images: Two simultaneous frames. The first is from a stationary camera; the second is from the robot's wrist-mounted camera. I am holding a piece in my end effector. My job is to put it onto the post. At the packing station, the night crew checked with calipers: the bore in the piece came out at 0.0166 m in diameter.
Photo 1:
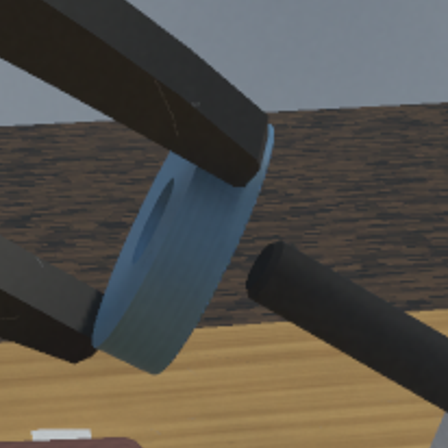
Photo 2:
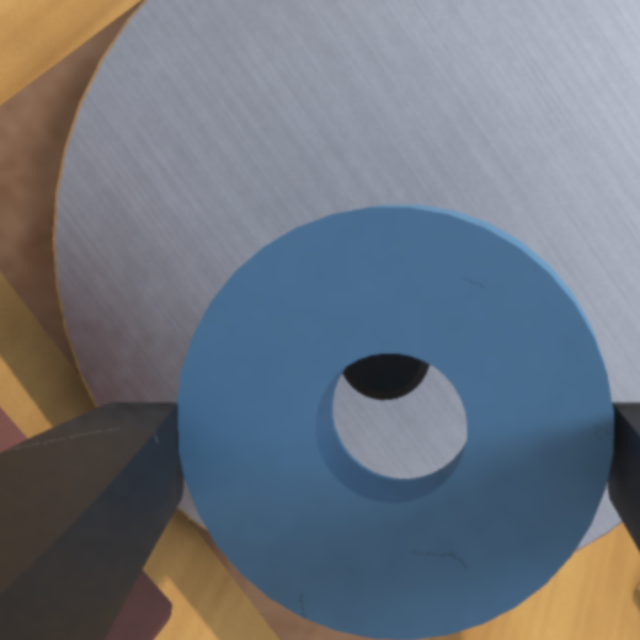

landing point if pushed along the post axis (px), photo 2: [402, 393]

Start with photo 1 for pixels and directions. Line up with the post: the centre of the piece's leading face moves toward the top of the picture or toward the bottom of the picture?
up

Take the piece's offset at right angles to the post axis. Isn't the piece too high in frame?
No
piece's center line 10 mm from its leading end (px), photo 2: [392, 425]
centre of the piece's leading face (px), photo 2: [402, 409]
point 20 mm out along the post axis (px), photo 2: [382, 384]
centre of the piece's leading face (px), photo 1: [212, 249]

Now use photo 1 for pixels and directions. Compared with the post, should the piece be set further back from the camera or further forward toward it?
Further back
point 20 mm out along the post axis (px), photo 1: [163, 210]
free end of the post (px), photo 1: [259, 266]
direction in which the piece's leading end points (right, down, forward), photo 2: [0.12, -0.14, 0.98]
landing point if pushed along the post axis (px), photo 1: [261, 277]
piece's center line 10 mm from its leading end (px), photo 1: [161, 225]
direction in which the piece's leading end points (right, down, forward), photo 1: [0.90, 0.44, 0.08]
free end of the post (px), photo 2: [384, 356]

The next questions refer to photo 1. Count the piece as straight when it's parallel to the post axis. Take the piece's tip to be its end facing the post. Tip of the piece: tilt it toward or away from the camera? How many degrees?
Away, 5°

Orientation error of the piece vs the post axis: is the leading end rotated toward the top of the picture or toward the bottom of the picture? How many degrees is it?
up, 4°
